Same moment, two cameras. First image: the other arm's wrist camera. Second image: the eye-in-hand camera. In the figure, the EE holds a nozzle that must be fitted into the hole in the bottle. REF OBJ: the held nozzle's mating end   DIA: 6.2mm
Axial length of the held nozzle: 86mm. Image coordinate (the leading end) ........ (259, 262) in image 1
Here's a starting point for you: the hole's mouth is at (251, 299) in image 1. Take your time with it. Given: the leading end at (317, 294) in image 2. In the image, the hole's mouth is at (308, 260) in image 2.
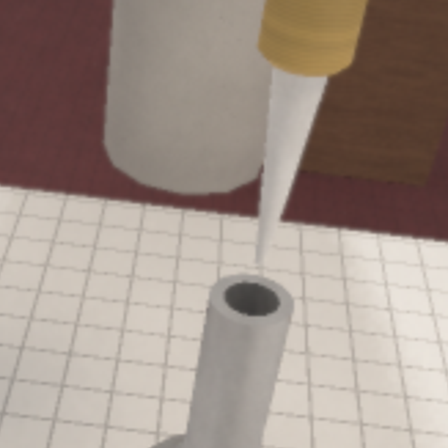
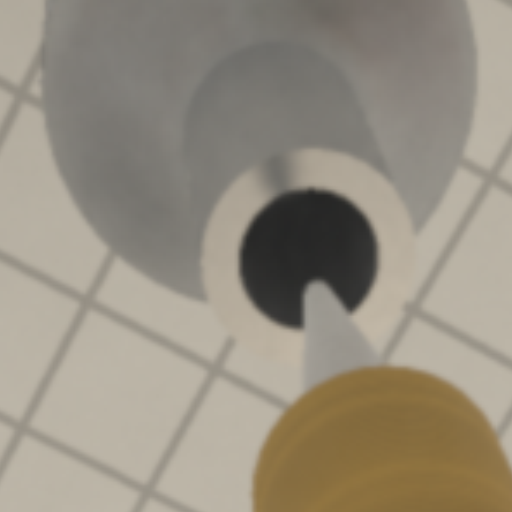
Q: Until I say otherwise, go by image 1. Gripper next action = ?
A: It's lined up and straight, so guide it straight in.
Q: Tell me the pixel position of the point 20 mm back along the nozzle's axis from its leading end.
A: (291, 115)
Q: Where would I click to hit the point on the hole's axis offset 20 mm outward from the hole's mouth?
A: (279, 161)
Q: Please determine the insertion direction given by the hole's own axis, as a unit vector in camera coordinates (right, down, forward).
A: [-0.09, 0.75, 0.66]
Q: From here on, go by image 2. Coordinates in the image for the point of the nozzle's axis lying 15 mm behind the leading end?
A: (347, 391)
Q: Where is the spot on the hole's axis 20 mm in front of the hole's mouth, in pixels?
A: (344, 383)
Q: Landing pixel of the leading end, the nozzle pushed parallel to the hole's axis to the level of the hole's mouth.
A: (308, 262)
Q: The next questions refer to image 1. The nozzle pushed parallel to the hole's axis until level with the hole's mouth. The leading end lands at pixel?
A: (252, 299)
